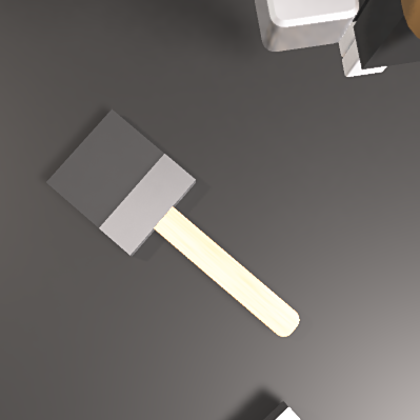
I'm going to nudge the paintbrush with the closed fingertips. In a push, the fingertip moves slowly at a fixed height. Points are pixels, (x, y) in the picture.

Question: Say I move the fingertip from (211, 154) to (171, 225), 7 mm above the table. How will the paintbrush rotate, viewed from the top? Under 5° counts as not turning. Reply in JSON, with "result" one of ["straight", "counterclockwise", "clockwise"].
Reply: {"result": "clockwise"}
